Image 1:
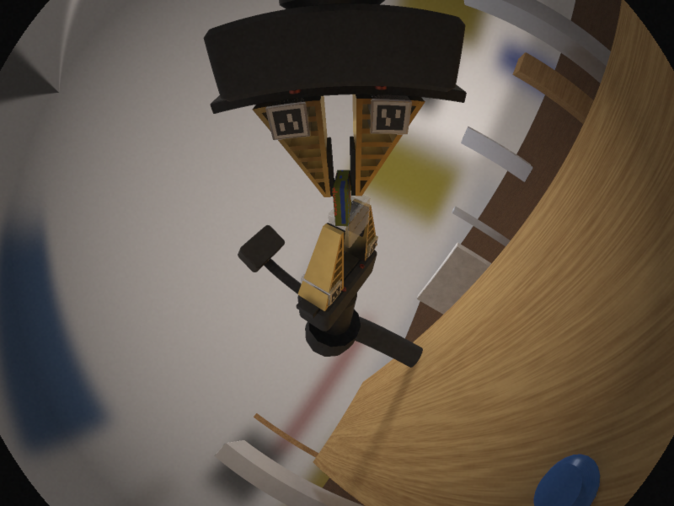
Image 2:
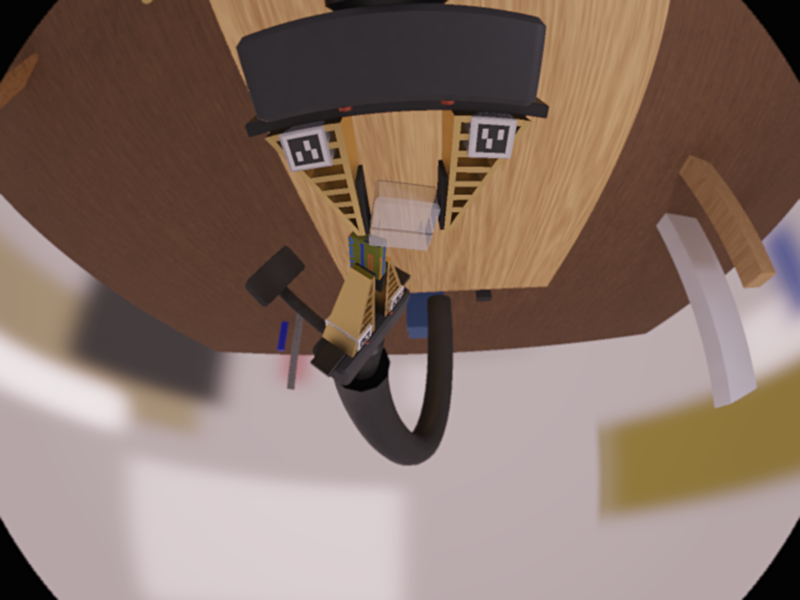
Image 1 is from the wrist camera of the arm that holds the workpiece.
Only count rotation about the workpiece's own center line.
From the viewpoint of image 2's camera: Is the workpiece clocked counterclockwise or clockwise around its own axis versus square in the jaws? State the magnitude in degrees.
7° counterclockwise
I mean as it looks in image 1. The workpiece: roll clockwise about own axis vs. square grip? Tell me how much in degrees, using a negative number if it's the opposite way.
7
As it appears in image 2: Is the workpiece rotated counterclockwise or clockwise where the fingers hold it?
counterclockwise
